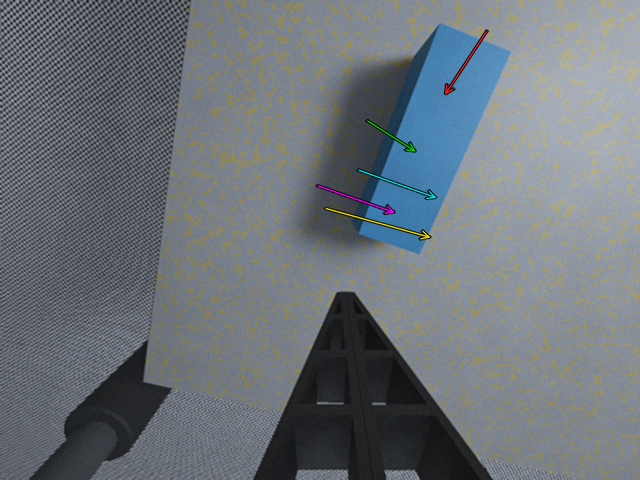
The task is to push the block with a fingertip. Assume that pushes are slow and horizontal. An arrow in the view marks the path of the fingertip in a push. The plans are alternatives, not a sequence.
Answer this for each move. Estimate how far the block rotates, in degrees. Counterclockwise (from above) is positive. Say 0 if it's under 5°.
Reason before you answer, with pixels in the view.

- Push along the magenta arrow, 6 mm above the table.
Center of mass: (416, 152)
Path: (317, 185) to (393, 212)
Looking along the push, its line passes 60 mm right of the center of mass.
Pushing on the right turns it counterclockwise.
Answer: 32

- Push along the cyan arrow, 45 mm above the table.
Center of mass: (416, 152)
Path: (358, 170) to (435, 197)
Looking along the push, its line passes 33 mm right of the center of mass.
Pushing on the right turns it counterclockwise.
Answer: 40
